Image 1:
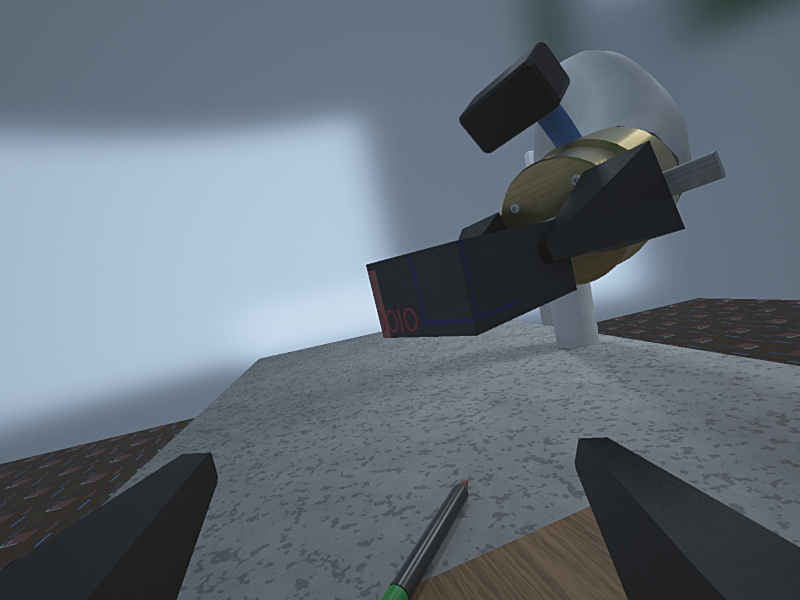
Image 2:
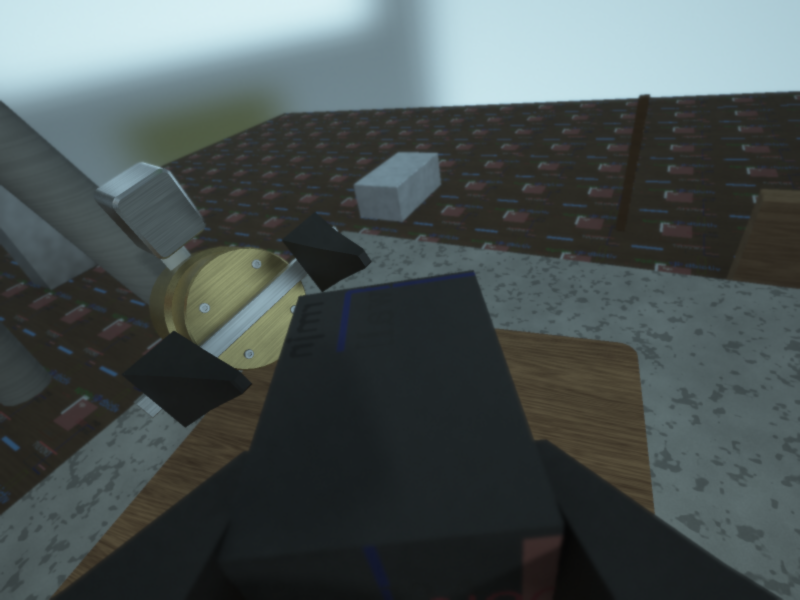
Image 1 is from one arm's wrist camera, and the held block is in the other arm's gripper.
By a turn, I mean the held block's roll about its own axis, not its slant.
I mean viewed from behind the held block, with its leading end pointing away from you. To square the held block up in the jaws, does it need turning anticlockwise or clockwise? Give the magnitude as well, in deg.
Clockwise, 7 degrees
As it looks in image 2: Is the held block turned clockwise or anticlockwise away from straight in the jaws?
Anticlockwise
